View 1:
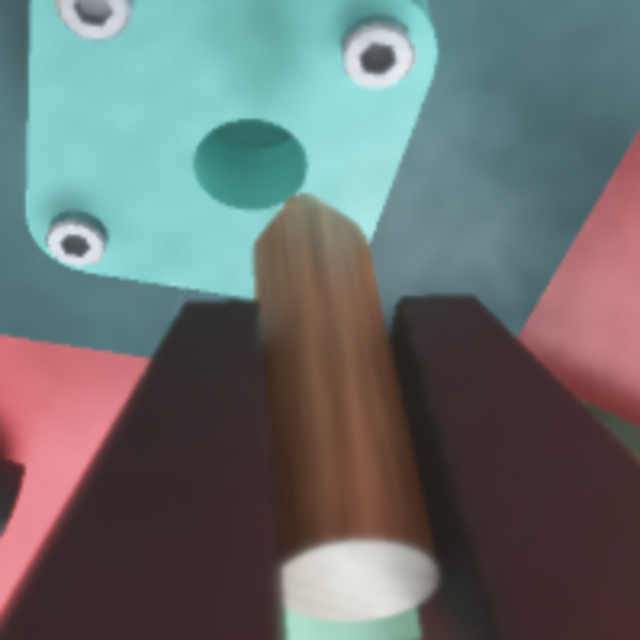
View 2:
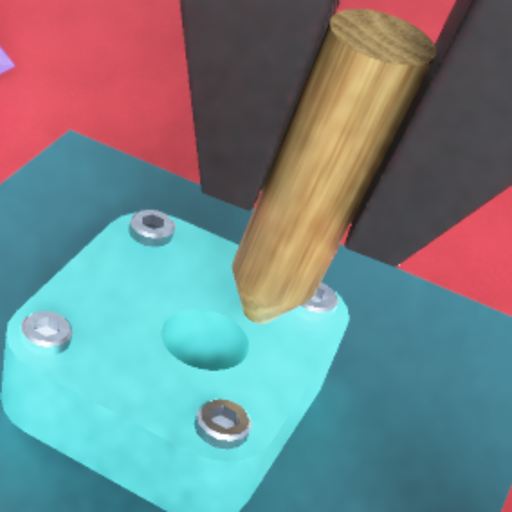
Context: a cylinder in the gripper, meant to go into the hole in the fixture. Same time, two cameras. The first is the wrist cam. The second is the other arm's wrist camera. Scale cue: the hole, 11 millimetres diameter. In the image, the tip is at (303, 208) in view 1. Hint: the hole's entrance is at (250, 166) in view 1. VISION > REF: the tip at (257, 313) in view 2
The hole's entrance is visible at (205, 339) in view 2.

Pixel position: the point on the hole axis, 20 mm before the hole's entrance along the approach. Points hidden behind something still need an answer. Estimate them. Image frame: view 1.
(241, 320)
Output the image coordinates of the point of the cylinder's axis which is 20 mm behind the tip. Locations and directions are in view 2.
(320, 175)
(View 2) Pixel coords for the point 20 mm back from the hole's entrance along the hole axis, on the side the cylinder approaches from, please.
(243, 206)
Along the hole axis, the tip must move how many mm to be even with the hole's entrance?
6.3 mm
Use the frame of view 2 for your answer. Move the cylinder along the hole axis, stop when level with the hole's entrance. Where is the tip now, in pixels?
(244, 351)
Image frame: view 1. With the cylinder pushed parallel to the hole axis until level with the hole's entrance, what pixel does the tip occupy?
(303, 165)
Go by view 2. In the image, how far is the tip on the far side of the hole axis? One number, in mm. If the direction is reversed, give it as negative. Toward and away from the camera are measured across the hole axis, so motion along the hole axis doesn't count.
-0.1
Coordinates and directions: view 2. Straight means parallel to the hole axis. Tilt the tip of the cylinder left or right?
Right
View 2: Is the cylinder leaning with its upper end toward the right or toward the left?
Its upper end is leaning toward the right.
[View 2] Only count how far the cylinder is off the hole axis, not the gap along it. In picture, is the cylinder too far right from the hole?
Yes
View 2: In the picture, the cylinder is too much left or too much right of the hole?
Too much right
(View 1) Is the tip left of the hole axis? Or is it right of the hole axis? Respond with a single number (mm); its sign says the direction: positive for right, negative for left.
5.1
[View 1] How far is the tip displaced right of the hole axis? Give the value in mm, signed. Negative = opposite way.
5.1
